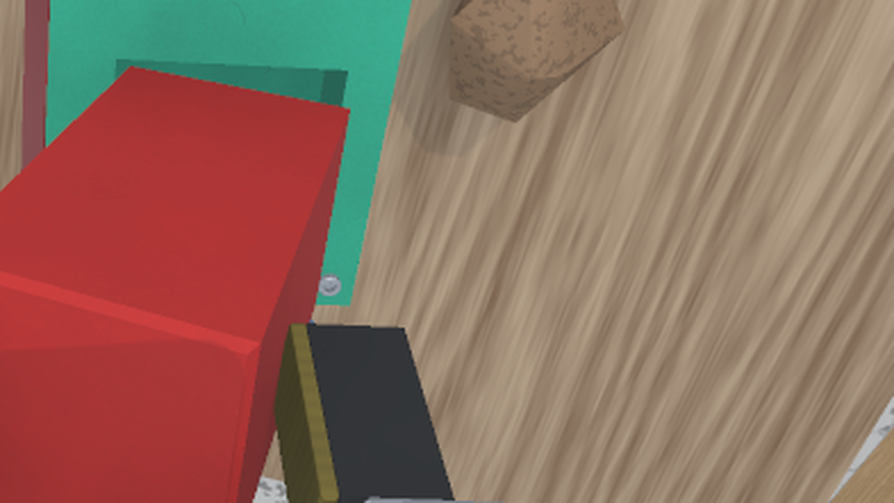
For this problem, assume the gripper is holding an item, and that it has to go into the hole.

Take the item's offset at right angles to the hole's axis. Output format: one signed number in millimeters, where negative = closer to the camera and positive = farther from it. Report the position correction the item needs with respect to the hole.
0.8
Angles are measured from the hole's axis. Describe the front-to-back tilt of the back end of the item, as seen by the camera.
Leaning toward the camera
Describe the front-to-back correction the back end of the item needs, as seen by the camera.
Leaning away from the camera
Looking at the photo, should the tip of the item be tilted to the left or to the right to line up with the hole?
To the left.
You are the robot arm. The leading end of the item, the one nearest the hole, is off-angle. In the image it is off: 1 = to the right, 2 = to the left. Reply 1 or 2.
1
